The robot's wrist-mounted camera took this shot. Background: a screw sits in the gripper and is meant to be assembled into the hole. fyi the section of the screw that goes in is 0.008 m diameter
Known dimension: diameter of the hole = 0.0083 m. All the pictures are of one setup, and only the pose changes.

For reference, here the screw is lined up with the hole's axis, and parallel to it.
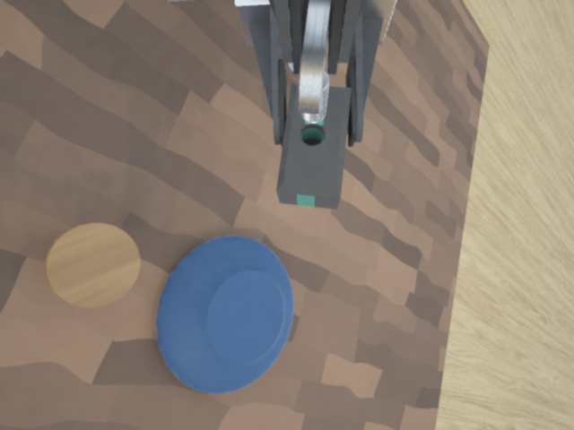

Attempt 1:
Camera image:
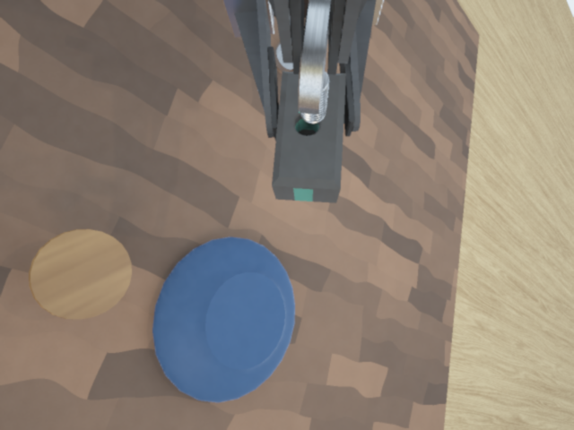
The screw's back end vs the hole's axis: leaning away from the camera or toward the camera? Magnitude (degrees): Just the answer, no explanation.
0 deg
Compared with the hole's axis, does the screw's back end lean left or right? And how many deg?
0 deg
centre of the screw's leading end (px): (313, 112)

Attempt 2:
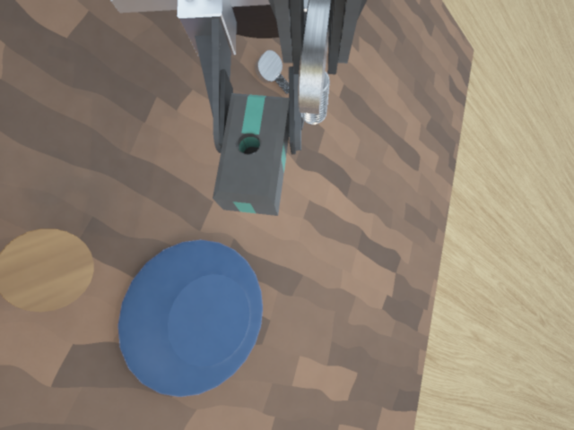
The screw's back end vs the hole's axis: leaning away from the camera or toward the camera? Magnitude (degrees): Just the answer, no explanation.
away, 1 deg
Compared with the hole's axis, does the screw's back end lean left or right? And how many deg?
0 deg
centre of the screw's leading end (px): (313, 113)
